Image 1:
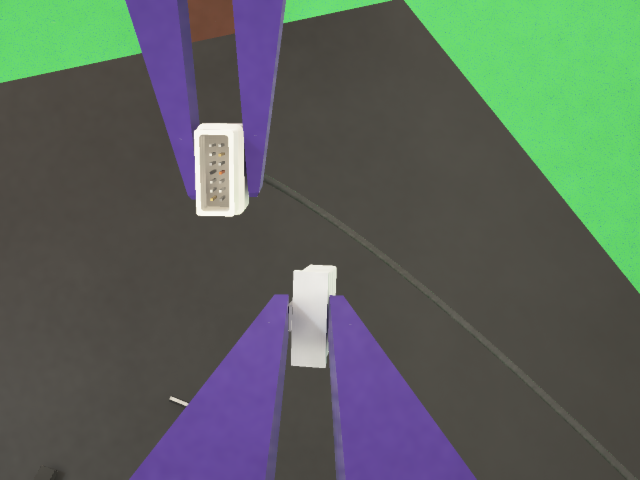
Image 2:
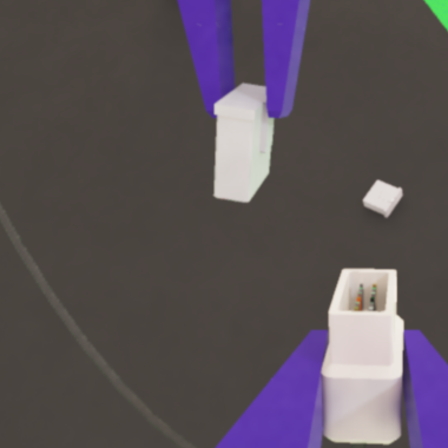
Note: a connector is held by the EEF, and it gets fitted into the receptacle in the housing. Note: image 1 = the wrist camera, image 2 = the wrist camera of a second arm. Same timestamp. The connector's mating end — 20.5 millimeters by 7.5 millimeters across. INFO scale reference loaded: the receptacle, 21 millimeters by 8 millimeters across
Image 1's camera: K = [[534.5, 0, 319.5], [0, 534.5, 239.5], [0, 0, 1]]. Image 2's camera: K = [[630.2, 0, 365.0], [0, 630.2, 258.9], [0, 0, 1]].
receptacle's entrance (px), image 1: [214, 173]
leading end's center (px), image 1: [321, 303]
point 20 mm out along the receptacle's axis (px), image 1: [199, 182]
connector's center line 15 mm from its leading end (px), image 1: [312, 315]
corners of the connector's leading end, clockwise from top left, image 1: [308, 264], [336, 265], [334, 342], [306, 340]
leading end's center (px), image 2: [243, 184]
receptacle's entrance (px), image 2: [365, 289]
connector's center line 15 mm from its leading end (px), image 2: [247, 119]
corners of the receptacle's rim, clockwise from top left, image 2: [348, 271], [389, 272], [385, 312], [337, 311]
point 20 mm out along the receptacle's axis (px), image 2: [365, 179]
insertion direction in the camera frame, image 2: [0.00, 0.96, 0.30]
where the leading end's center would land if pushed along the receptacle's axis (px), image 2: [246, 239]
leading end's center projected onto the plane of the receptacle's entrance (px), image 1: [320, 288]
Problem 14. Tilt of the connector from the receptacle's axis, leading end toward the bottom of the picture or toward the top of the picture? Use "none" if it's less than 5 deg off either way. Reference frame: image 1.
down
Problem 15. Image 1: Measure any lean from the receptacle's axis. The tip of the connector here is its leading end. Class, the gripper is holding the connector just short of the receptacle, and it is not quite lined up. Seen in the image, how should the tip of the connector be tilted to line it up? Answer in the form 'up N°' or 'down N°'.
up 9°
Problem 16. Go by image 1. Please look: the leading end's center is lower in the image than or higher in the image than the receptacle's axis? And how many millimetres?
33.0 mm lower
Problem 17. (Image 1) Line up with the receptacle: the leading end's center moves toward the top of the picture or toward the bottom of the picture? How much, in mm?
33.0 mm up
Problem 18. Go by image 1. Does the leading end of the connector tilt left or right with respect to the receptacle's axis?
right
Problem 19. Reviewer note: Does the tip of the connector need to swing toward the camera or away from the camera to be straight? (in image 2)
The tip needs to swing 10° toward the camera.
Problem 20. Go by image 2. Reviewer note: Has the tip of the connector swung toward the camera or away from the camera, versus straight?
The tip has swung 10° away from the camera.
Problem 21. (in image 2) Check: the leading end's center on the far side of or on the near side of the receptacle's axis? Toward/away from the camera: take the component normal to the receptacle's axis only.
far side
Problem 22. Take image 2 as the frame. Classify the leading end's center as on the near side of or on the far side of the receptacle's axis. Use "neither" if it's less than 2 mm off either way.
far side
